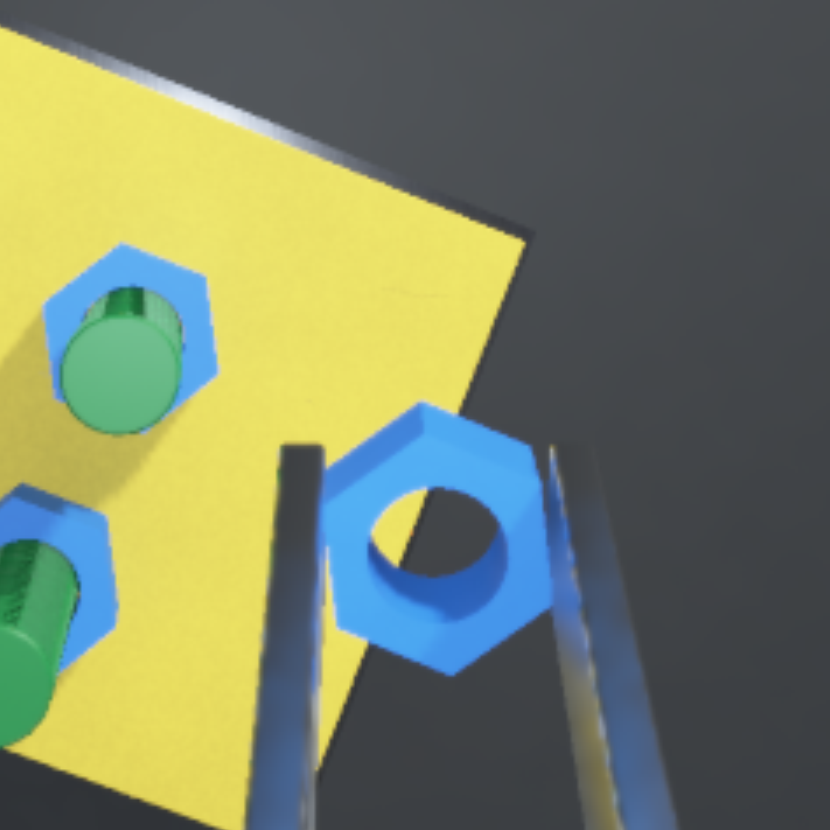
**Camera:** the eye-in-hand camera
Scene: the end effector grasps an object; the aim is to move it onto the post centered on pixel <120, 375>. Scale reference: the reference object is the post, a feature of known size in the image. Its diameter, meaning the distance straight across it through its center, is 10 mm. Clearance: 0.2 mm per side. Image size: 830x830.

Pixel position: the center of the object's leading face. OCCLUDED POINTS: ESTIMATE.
(433, 513)
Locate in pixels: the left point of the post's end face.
(59, 376)
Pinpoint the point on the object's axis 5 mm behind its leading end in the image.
(436, 537)
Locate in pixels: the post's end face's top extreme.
(120, 314)
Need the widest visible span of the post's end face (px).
123 px
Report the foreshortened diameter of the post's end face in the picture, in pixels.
119 px
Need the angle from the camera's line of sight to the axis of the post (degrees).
6.8°
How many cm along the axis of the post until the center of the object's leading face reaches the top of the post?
Can't tell exactly when looking along the axis: probably 0.00 to 1.40 cm. A side view would help.
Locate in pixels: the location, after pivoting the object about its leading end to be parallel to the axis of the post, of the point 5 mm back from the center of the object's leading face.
(443, 526)
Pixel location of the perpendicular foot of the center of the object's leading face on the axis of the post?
(117, 382)
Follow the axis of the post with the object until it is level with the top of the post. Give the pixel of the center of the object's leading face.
(425, 501)
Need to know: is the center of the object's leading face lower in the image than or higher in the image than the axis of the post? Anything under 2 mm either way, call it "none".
Lower
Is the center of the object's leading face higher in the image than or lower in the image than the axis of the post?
Lower
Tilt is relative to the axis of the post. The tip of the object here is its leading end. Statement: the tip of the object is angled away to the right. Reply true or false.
true
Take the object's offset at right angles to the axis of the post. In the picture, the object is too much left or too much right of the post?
Too much right
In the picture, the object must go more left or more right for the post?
More left
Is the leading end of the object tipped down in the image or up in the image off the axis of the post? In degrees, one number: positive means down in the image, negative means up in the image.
-9.6
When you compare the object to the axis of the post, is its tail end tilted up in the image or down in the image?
Down
